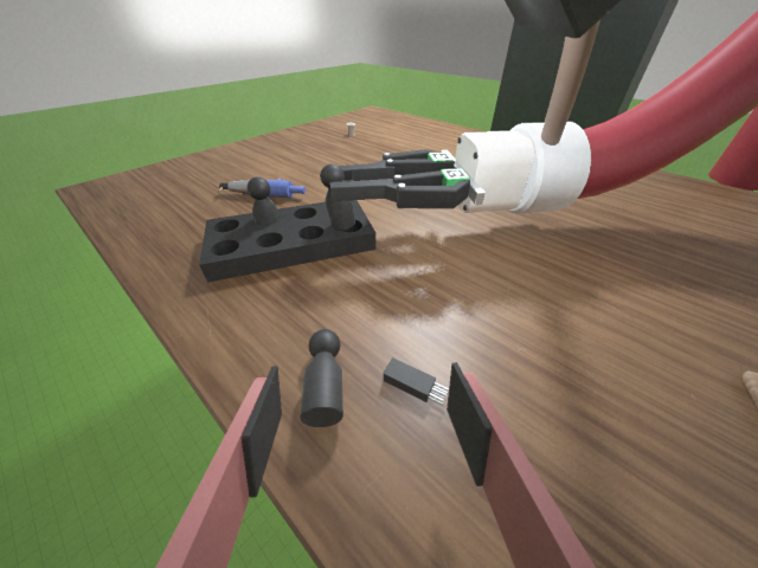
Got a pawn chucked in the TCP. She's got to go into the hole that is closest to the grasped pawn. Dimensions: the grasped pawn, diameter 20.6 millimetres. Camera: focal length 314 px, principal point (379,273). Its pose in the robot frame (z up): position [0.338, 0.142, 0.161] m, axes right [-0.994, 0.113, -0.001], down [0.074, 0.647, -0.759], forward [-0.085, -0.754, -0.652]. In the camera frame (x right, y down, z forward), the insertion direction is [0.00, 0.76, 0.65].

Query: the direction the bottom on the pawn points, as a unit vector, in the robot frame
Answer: [-0.13, 0.00, -0.99]
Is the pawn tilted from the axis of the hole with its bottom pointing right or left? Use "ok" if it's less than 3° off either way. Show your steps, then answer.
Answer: Bottom at (343,224)
50 mm back along its center line: (330,167)
If it were straight, that would be at (338,166)
The difference has a component of 8.5 px left
At about 1.34 px/mm, that's 8.5 / 1.34 = 6.3 mm
Its tail end leans asin(6.3 / 50) = 7° that way, so its bottom points right
So: right
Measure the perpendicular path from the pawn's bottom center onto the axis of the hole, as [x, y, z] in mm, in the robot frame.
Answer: [-5.6, 0.7, 0.0]
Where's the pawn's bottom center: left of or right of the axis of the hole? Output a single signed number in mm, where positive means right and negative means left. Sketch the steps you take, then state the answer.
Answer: Bottom at (343,224), hole at (350,225)
Gap along the axis ≈ 1.4 mm
Pushed straight in, it lands at (343,225)
Its miss has a component of 6.6 px left
Scale that way ≈ 1.17 px/mm
Offset = 6.6 / 1.17 = 5.6 mm
So: -5.6
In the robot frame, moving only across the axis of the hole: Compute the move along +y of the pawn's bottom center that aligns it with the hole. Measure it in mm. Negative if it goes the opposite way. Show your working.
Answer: Move right ≈ 5.6 mm, along [-1.00, -0.01, 0.00]
Move farther from the camera ≈ -0.8 mm, along [0.01, -1.00, 0.00]
y: 5.6 × -0.01 + -0.8 × -1.0 = 0.7 mm
So: 0.7
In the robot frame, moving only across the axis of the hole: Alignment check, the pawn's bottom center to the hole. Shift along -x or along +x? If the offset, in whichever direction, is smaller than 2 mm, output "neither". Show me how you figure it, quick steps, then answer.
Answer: Move right ≈ 5.6 mm, along [-1.00, -0.01, 0.00]
Move farther from the camera ≈ -0.8 mm, along [0.01, -1.00, 0.00]
x: 5.6 × -1.0 + -0.8 × 0.01 = -5.6 mm
So: -x
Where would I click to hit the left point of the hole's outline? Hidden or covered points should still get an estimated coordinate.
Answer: (338,226)
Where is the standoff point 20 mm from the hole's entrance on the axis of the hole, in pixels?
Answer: (348,204)
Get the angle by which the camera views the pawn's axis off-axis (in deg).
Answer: 59°
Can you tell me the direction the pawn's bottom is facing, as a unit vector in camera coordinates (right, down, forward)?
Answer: [0.13, 0.75, 0.65]
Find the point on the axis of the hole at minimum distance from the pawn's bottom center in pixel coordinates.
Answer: (350,224)
